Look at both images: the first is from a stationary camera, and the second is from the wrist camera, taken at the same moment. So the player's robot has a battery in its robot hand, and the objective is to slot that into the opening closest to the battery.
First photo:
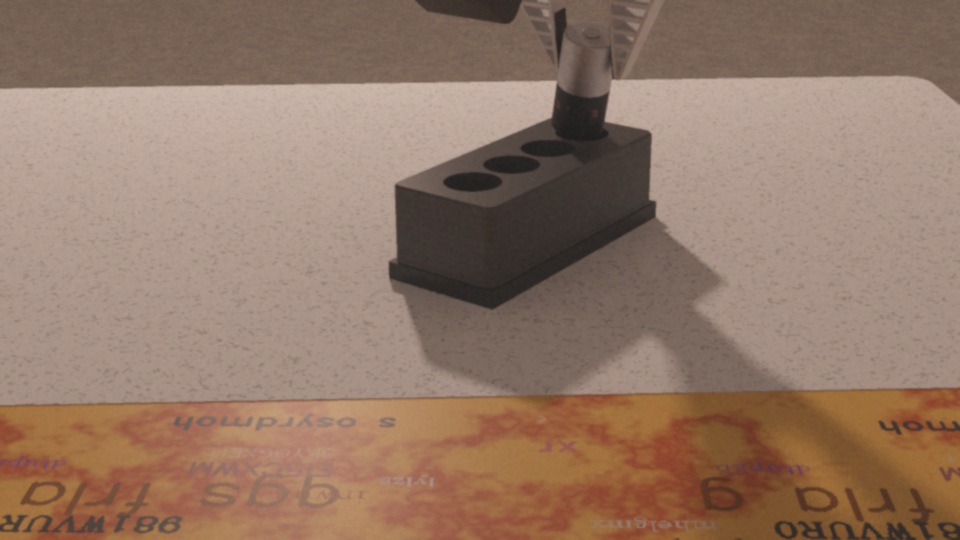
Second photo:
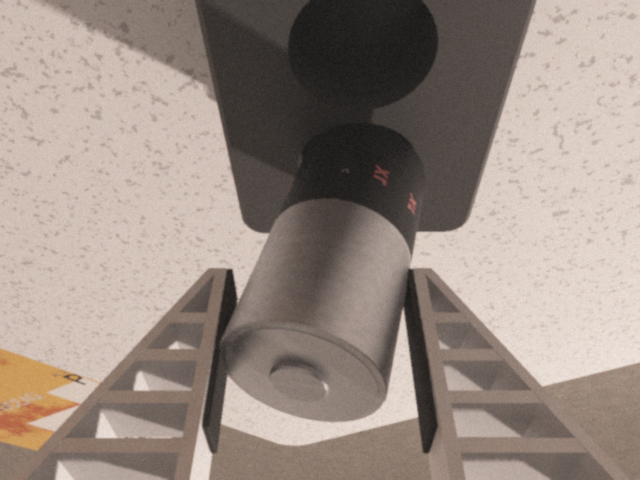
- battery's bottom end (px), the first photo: (577, 125)
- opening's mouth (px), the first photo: (581, 133)
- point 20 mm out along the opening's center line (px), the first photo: (582, 93)
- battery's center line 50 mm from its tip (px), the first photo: (591, 34)
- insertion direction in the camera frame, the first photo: [0.01, 0.92, 0.39]
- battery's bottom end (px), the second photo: (363, 175)
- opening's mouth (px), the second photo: (357, 169)
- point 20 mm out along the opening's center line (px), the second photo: (360, 242)
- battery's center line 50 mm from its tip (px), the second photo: (300, 378)
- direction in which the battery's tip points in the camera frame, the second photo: [0.24, -0.68, 0.69]
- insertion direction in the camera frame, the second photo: [0.01, -0.80, 0.60]
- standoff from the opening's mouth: 4.4 mm
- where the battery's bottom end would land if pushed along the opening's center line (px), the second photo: (362, 160)
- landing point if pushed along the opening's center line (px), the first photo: (577, 134)

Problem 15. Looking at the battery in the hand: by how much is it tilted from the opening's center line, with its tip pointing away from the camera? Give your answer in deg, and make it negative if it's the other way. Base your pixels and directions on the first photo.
15

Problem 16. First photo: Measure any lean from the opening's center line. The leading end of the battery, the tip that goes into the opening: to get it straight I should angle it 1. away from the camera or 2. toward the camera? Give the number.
2

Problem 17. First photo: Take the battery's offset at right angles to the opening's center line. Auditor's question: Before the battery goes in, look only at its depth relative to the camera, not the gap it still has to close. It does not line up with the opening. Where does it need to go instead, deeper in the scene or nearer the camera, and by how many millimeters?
Deeper in the scene, 1.7 mm

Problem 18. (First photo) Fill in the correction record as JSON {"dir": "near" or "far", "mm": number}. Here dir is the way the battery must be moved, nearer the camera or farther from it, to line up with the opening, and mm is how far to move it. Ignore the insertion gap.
{"dir": "far", "mm": 1.7}
